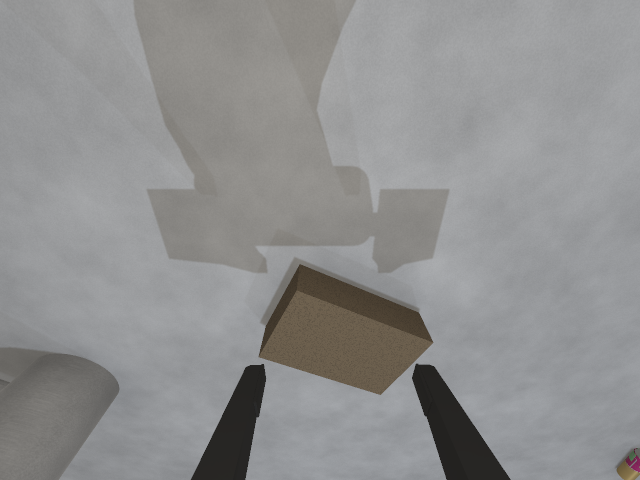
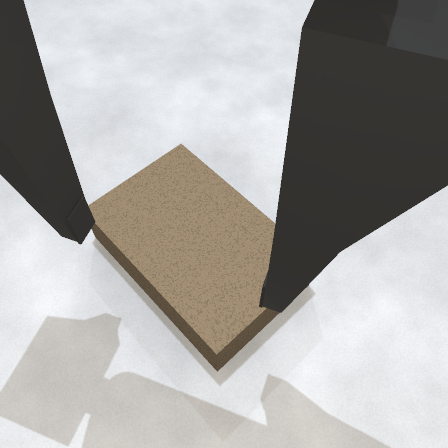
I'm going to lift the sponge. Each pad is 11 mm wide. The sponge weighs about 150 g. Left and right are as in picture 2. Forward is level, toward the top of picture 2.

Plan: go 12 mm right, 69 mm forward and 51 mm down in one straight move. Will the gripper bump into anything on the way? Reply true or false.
true
